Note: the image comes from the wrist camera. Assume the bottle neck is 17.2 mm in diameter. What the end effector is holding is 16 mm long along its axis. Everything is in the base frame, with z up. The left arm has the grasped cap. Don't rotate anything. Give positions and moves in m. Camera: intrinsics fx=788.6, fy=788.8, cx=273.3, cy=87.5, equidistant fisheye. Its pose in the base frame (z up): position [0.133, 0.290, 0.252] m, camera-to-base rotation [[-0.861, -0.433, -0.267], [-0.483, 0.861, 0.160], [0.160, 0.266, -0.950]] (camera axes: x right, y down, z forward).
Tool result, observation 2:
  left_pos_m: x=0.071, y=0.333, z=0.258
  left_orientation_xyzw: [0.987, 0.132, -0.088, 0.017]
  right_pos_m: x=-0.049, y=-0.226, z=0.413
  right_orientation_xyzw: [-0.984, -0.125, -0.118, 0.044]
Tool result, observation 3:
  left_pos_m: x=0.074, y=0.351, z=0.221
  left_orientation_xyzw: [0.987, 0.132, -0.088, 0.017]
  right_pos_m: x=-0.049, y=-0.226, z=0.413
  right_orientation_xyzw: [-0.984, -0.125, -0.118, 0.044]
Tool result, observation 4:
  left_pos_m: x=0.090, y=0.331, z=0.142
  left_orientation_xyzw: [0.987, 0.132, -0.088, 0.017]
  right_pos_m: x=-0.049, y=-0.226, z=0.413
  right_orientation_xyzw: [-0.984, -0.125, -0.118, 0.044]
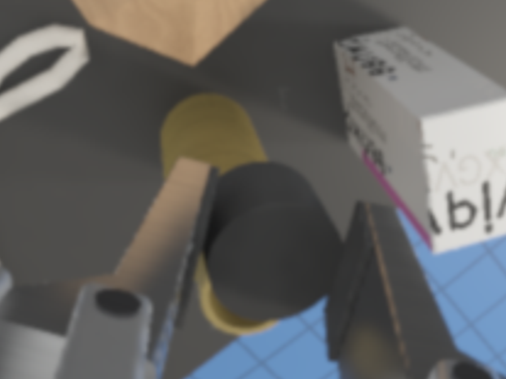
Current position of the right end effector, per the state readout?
x=-0.049, y=-0.226, z=0.413
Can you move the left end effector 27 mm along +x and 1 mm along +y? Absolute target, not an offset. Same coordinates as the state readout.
x=0.117, y=0.332, z=0.142
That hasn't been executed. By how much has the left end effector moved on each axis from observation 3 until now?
x=0.016, y=-0.020, z=-0.079
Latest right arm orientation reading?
[-0.984, -0.125, -0.118, 0.044]
